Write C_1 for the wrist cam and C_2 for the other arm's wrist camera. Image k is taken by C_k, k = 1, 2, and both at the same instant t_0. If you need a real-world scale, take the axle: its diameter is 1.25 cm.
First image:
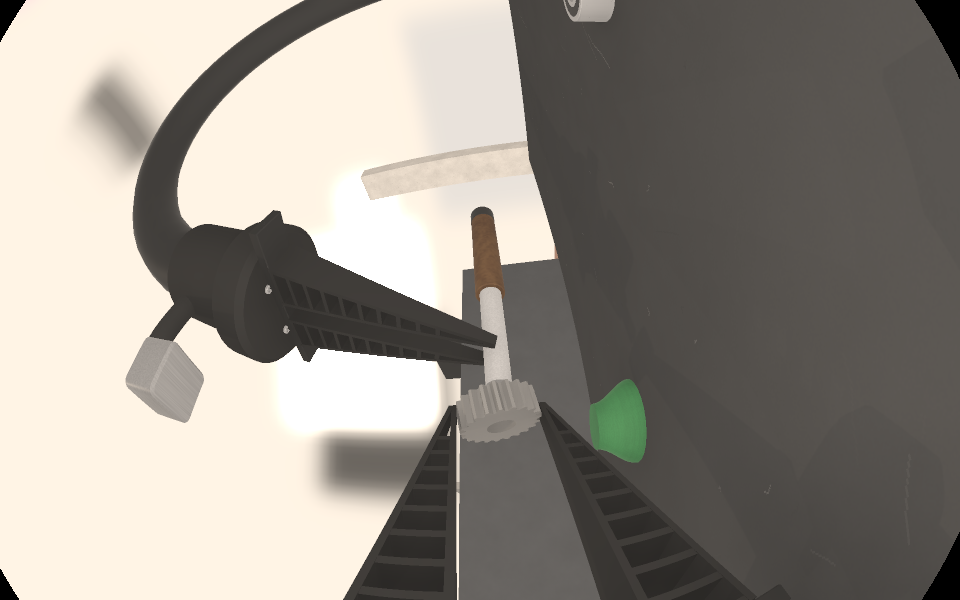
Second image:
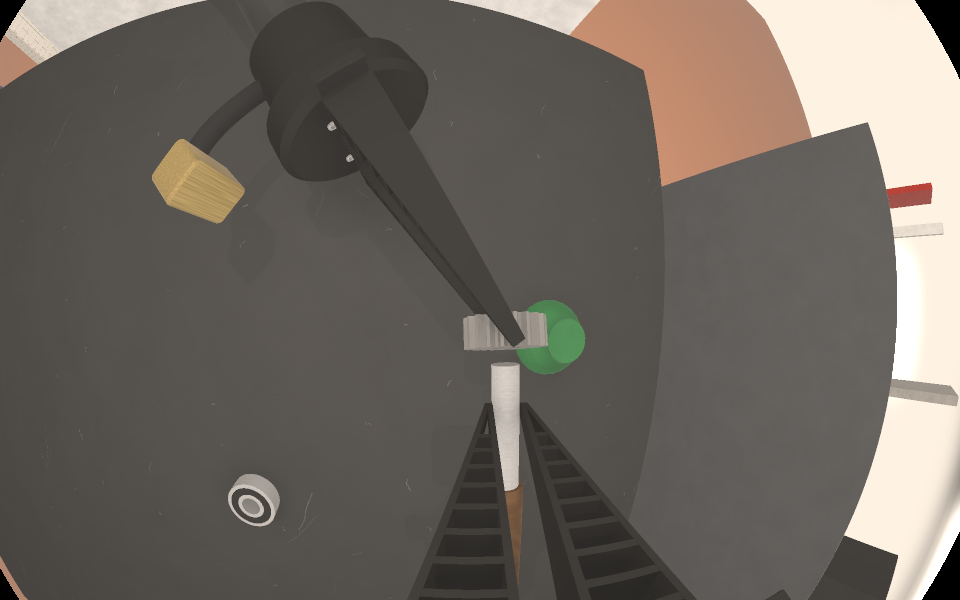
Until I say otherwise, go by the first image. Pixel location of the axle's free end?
(498, 386)

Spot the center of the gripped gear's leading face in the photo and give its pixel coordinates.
(494, 400)

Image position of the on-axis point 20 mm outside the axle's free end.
(502, 425)

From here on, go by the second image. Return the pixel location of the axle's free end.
(505, 364)

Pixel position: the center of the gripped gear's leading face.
(505, 348)

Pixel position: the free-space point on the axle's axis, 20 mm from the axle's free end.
(504, 319)

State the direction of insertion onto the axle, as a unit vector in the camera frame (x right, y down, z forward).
[0.02, 1.00, -0.02]

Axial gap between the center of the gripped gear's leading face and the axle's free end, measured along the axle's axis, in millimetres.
8 mm

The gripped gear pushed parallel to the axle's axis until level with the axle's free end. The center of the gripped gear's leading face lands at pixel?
(506, 365)

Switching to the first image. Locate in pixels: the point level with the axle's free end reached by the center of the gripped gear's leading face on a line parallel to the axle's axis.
(493, 386)

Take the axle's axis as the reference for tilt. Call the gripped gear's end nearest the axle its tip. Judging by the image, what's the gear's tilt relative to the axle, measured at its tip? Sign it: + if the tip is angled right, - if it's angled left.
-9°

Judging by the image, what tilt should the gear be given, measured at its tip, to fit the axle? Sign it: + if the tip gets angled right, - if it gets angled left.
9°

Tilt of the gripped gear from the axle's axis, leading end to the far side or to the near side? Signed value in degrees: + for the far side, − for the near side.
-1

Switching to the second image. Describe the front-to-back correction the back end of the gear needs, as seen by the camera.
Leaning toward the camera

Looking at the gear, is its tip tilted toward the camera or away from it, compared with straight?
toward
